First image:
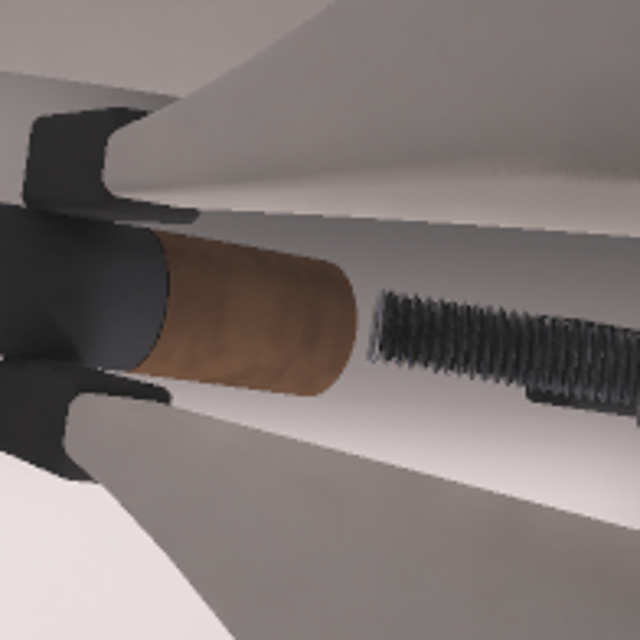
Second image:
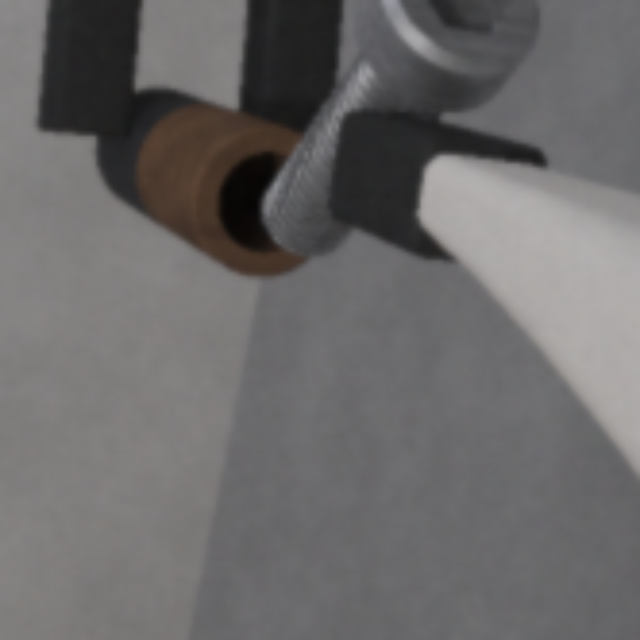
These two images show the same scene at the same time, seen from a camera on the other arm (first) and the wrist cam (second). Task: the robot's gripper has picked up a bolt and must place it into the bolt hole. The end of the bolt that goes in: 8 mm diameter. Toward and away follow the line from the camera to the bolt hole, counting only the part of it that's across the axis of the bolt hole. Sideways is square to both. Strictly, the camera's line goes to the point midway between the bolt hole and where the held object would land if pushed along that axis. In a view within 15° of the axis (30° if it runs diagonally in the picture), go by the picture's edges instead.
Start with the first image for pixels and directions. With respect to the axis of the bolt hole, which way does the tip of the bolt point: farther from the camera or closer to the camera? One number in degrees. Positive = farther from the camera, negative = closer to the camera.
34

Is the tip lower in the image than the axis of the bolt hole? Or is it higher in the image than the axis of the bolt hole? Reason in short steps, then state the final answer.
Tip at (373, 324), bolt hole at (317, 328)
Gap along the axis ≈ 7.1 mm
Pushed straight in, it lands at (318, 315)
Its miss has a component of 13.5 px up in the image
Scale that way ≈ 10.11 px/mm
Offset = 13.5 / 10.11 = 1.3 mm
So: Higher
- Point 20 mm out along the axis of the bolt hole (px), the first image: (465, 353)
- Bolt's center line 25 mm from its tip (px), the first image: (609, 365)
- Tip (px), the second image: (304, 217)
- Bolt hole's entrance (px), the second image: (266, 202)
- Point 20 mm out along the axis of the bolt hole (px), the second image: (338, 237)
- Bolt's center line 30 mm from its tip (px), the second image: (434, 36)
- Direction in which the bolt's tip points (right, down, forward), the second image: [-0.22, 0.45, 0.87]
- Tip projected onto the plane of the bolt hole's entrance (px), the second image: (280, 205)
